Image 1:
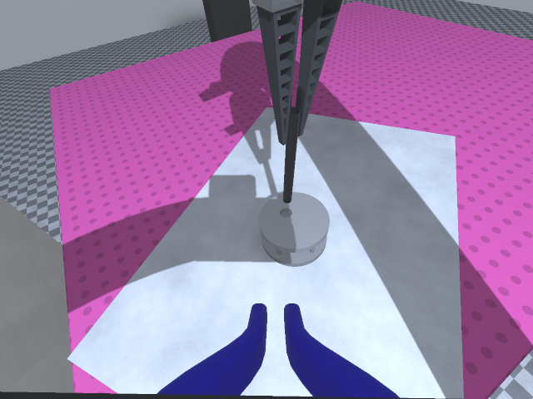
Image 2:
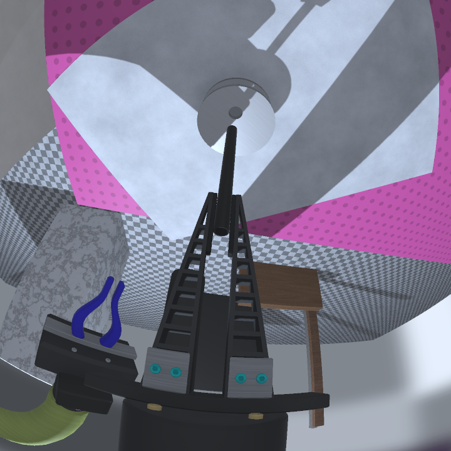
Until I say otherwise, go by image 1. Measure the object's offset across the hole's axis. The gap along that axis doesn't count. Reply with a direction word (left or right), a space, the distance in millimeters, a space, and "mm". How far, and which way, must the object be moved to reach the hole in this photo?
left 1.8 mm

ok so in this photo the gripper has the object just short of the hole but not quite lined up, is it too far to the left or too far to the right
too far to the right

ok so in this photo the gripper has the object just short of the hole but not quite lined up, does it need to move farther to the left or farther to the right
farther to the left

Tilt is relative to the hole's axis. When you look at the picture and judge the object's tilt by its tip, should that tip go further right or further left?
The tip should go further right.

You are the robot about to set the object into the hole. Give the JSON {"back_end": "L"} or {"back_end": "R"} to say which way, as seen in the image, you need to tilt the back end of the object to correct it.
{"back_end": "L"}

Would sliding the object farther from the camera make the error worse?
No

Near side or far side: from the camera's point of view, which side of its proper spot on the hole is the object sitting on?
Near side

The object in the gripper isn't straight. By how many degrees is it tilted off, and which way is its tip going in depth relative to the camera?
5.1°, tip away from the camera

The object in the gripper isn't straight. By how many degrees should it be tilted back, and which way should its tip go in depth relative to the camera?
5.1°, tip toward the camera

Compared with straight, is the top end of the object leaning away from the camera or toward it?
Toward
